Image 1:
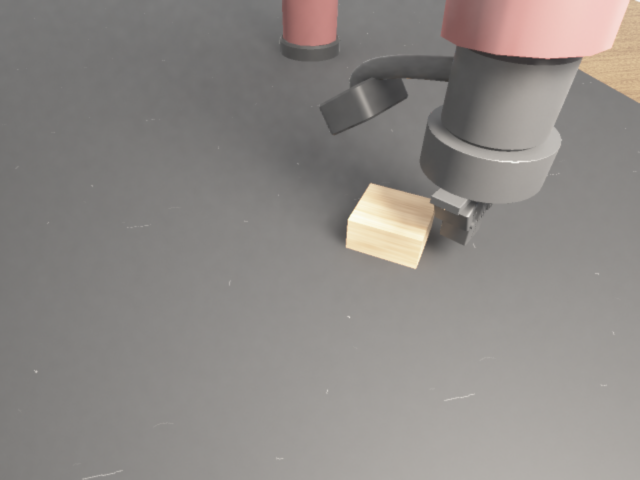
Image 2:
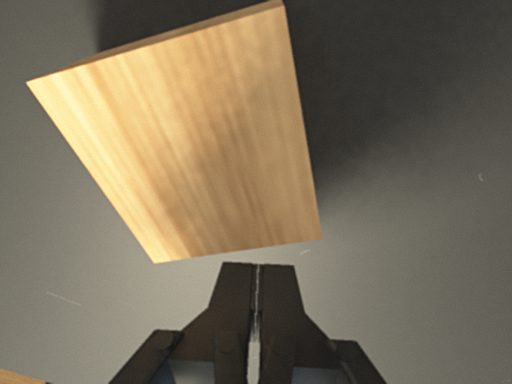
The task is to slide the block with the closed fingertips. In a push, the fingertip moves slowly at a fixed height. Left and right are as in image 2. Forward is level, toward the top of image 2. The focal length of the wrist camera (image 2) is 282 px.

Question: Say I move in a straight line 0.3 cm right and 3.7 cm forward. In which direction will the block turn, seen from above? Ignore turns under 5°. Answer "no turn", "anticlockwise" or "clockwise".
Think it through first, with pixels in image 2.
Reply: The push goes from (257, 281) to (268, 194).
In image 2, it goes mostly up.
The center of mass is at (209, 146). Projected to the push's height, it's at (203, 163).
The push's line passes right of the center of mass.
Pushing up, right of the center of mass, turns it counterclockwise.
Answer: anticlockwise

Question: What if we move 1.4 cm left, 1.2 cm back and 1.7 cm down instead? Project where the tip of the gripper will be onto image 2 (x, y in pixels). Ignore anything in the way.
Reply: (225, 262)

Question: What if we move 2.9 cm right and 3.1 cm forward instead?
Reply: (367, 215)

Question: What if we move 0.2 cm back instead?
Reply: (257, 285)

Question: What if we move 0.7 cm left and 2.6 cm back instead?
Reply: (239, 321)
